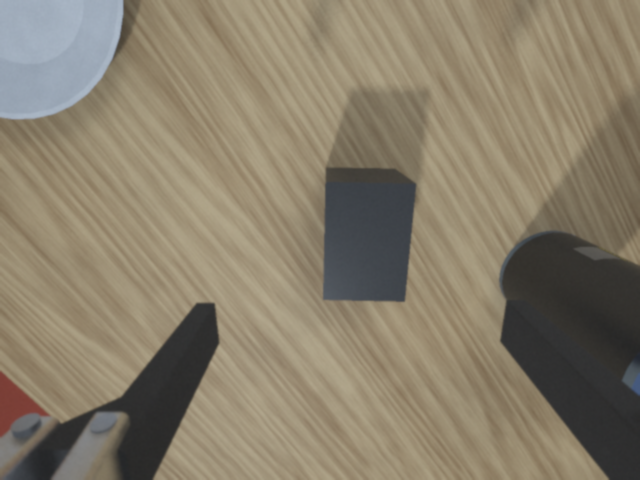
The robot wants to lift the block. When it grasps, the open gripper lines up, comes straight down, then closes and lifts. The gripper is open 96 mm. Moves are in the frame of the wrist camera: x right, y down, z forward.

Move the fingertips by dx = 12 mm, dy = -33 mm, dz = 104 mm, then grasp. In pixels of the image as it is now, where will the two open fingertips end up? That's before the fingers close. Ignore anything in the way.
[282, 232] and [438, 230]

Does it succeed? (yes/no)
yes

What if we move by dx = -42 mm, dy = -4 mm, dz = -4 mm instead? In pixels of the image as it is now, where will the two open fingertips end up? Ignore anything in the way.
[86, 313] and [378, 311]

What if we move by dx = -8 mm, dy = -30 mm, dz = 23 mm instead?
[212, 235] and [452, 232]
